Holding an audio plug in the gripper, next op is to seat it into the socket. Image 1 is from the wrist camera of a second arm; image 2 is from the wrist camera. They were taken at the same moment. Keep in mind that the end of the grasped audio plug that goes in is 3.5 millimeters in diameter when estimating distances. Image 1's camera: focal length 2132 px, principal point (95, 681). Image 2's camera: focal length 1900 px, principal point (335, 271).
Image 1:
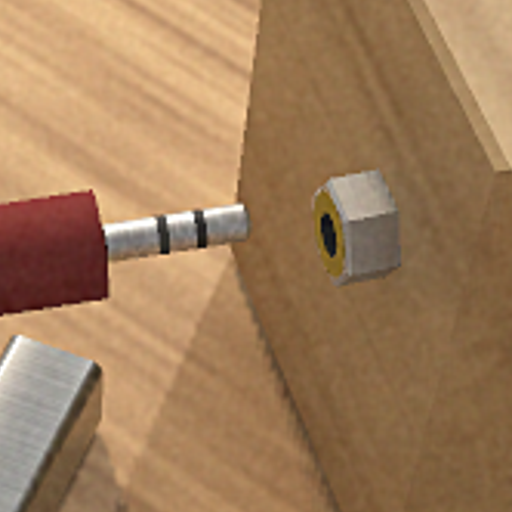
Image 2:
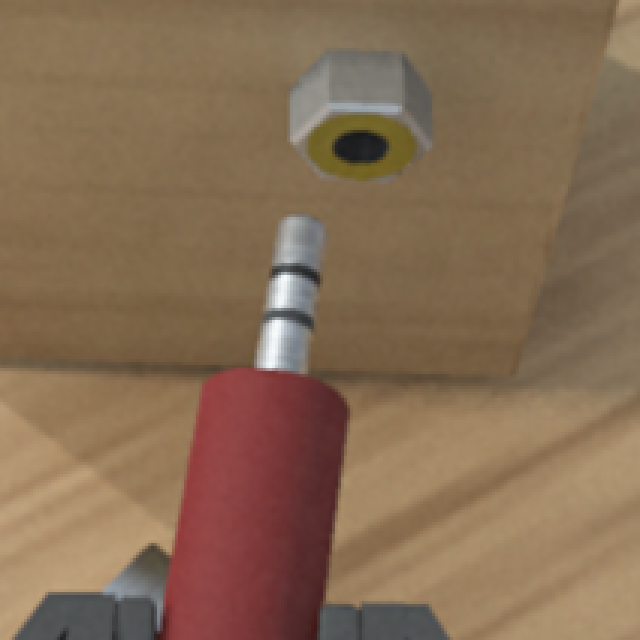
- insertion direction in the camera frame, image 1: [0.96, -0.23, 0.17]
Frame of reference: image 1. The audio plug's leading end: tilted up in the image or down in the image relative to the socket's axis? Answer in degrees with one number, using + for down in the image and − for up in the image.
3
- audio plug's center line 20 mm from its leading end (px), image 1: (35, 254)
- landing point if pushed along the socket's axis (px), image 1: (314, 207)
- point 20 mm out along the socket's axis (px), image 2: (360, 391)
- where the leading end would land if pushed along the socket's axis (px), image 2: (305, 149)
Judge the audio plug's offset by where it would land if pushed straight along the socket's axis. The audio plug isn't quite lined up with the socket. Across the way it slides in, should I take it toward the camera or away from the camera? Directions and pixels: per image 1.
toward
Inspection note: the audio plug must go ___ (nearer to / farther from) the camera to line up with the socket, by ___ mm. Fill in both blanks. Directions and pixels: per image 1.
Nearer to, 3 mm
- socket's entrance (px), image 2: (361, 147)
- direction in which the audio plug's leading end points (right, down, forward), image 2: [0.12, -0.86, 0.50]
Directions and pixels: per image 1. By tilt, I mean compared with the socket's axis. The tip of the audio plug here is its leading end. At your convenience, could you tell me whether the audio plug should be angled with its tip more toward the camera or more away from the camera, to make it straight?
Away
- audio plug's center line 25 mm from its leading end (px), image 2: (250, 559)
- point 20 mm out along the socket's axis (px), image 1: (120, 277)
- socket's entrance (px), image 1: (329, 234)
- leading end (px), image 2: (303, 223)
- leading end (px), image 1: (248, 221)
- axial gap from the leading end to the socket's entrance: 6 mm
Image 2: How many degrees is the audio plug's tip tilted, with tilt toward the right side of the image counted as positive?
6°
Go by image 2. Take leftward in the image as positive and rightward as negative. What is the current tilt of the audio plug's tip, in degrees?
-6°
